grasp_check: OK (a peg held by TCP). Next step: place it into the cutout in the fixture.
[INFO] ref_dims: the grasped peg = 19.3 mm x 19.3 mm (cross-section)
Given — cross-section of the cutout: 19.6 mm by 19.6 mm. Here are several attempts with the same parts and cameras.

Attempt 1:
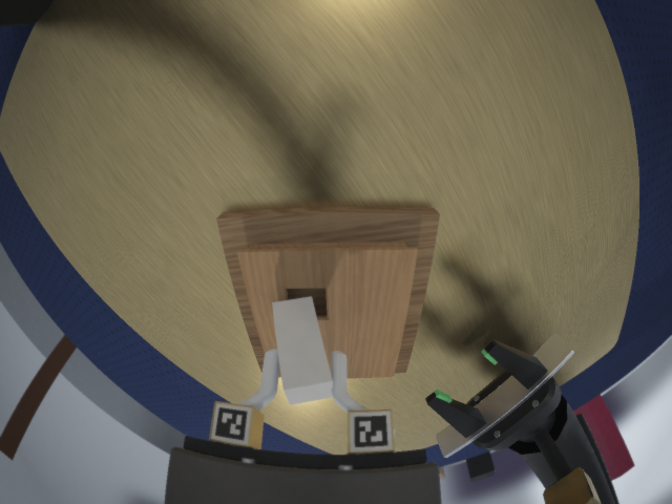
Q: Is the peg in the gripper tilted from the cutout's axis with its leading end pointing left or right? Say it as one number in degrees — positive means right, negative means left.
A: -16
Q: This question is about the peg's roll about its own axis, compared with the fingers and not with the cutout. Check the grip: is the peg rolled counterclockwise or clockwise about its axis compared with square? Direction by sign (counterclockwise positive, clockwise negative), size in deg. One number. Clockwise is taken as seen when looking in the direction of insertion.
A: -1
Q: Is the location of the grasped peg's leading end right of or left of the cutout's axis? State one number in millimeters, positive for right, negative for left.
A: -6.1
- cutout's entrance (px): (307, 304)

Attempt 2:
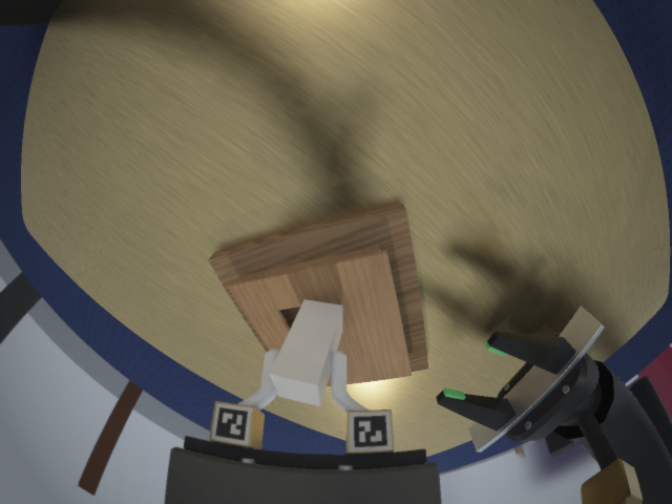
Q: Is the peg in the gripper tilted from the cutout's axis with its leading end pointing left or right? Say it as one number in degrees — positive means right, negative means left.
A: 8
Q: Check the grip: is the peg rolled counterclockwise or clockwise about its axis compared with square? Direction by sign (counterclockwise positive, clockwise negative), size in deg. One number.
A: 0
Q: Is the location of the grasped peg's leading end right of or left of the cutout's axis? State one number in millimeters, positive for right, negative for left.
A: 10.9
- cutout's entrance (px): (301, 321)

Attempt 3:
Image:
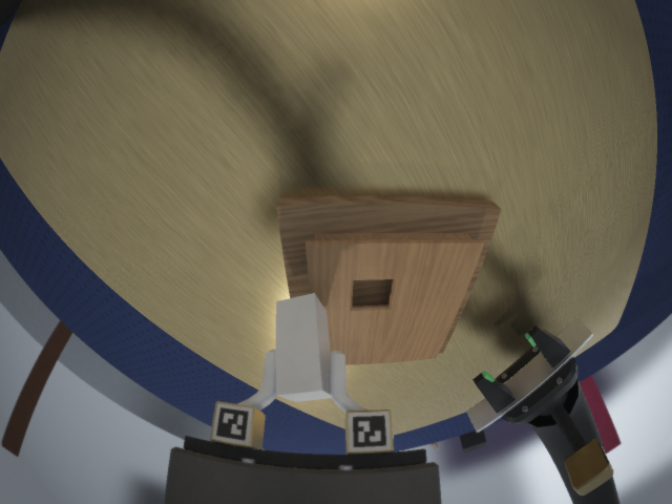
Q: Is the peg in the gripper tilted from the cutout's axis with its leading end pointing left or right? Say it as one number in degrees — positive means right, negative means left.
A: -4
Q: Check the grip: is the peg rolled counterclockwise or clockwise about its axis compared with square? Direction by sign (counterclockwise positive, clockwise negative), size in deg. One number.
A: 14
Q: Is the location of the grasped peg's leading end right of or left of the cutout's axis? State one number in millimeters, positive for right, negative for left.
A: -34.9
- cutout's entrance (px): (372, 295)

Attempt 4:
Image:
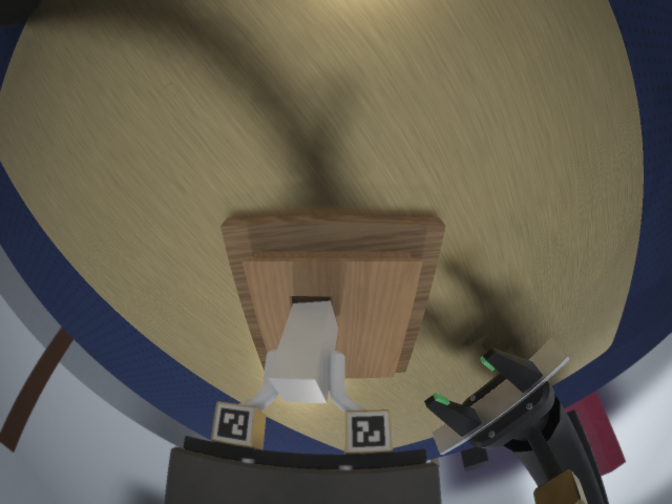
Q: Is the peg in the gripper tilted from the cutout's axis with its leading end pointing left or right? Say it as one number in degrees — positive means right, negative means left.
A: 6
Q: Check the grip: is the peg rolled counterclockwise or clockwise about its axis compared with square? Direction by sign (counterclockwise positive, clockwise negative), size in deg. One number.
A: 11
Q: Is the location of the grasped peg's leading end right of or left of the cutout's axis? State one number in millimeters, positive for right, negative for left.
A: 2.5
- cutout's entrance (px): (311, 311)

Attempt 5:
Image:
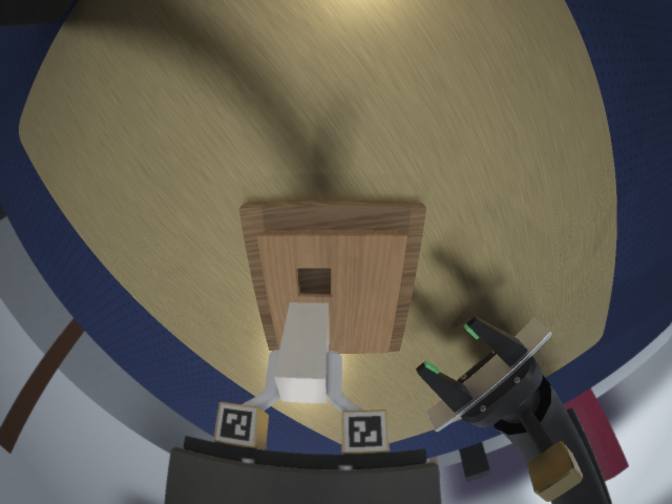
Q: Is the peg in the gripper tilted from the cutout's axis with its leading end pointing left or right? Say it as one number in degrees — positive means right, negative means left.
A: 0
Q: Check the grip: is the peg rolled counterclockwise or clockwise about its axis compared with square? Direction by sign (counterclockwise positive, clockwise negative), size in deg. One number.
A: 0
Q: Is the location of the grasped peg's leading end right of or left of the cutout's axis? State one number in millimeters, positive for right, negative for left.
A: 0.0
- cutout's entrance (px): (314, 282)

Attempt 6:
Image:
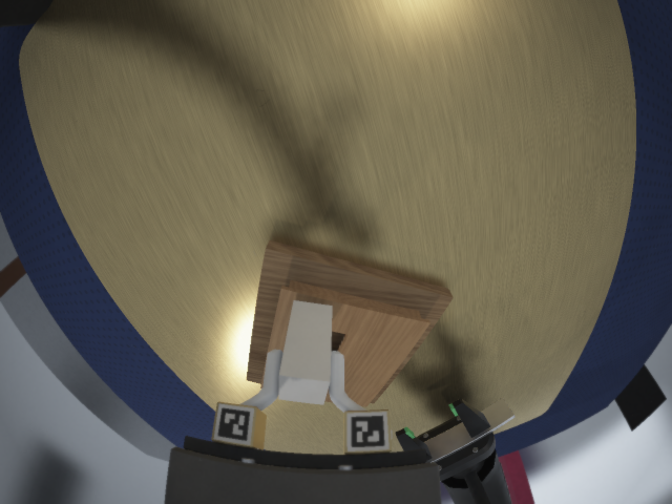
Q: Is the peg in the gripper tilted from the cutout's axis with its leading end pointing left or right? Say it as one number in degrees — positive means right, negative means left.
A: 0
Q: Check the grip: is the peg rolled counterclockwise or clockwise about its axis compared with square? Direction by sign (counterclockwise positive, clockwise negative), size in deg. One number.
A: -10
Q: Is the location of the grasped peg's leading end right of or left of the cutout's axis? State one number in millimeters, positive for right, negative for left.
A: -8.5
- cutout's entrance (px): (324, 343)
